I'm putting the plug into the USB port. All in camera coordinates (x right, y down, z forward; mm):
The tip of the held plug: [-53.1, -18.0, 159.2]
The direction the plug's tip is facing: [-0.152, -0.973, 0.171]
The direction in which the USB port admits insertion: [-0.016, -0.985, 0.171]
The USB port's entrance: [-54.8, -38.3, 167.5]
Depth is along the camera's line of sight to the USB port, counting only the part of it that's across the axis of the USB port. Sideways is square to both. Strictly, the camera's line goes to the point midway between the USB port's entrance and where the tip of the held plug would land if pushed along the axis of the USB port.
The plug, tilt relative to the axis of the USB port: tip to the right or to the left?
left
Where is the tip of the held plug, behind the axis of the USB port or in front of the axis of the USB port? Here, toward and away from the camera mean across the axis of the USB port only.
in front
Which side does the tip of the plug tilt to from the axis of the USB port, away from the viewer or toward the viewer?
away
